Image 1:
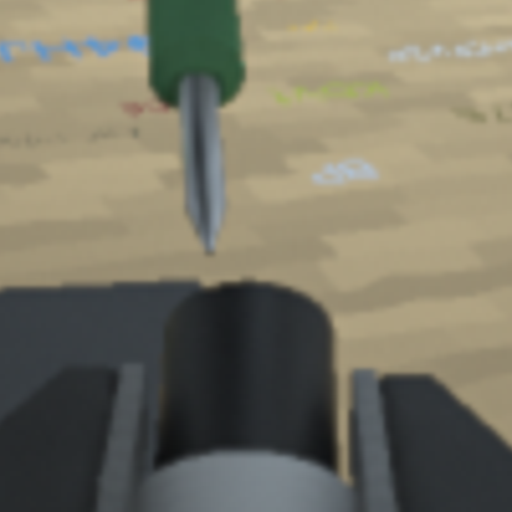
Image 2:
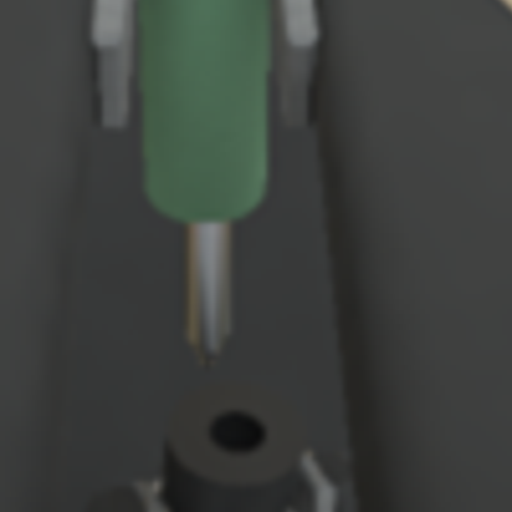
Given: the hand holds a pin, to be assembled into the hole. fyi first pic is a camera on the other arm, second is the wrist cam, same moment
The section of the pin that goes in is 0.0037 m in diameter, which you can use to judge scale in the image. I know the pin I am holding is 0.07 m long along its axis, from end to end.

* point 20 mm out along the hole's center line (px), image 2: (260, 306)
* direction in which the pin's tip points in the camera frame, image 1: [0.08, 0.53, -0.84]
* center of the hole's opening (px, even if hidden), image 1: (249, 337)
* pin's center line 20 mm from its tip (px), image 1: (198, 104)
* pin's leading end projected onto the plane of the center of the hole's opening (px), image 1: (204, 348)

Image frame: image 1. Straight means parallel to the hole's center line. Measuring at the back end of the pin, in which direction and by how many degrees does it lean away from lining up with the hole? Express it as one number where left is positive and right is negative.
+5.0°
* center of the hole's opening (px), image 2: (237, 432)
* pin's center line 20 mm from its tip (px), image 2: (205, 221)
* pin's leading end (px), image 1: (209, 253)
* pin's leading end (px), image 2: (207, 365)

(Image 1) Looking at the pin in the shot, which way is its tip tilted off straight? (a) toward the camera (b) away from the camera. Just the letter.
a

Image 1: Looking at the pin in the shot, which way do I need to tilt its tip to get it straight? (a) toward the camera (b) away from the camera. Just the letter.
b
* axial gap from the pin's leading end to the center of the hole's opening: 10 mm
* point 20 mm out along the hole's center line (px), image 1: (253, 163)
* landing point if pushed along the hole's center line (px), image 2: (197, 426)
